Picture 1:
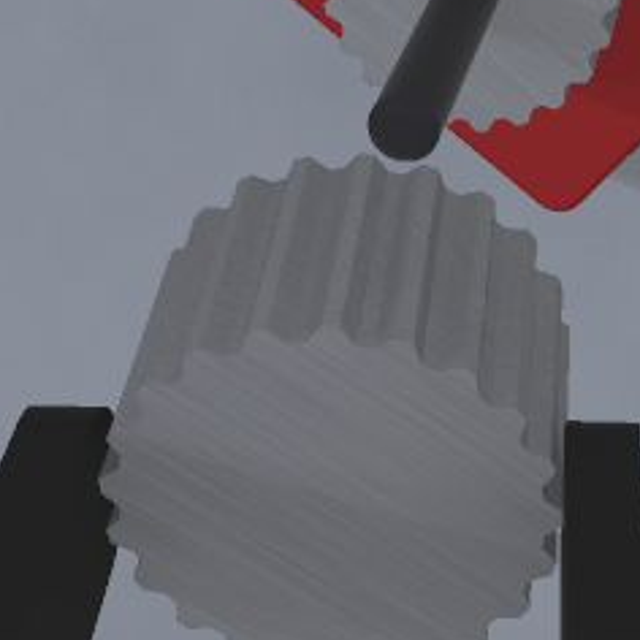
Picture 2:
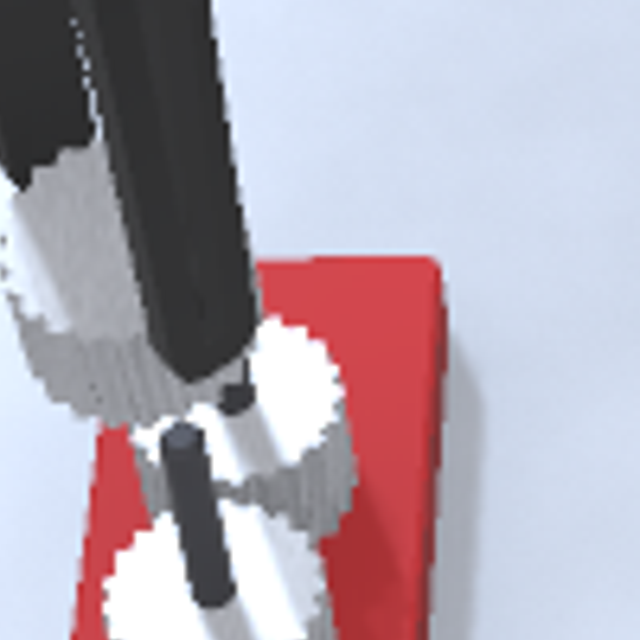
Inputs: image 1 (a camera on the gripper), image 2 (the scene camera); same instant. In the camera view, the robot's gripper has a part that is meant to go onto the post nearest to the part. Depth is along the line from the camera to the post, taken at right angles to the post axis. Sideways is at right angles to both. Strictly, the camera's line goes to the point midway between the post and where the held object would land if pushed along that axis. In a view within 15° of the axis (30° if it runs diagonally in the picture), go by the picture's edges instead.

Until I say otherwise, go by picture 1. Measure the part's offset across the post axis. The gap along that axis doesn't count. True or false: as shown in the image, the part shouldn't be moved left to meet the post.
False
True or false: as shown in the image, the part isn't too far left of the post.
True
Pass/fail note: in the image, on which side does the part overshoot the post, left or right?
Right
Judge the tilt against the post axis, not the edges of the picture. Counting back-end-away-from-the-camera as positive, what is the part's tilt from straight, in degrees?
2 degrees
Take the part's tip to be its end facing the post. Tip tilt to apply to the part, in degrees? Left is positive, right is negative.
-8°
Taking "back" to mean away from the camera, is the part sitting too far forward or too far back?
too far back
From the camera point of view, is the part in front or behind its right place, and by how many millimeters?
Behind, 2 mm
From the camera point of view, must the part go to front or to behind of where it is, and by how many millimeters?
To front, 2 mm
